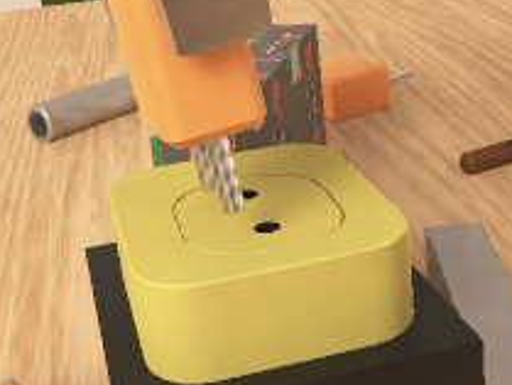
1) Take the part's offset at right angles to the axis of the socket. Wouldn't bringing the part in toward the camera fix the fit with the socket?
No
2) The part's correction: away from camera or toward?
Away from the camera.
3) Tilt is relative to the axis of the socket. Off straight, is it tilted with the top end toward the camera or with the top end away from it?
Top away
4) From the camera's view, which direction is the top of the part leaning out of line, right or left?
Left
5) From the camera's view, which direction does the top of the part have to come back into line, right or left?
Right
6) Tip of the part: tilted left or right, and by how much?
Right by 7°
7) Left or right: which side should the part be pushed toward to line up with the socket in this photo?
right
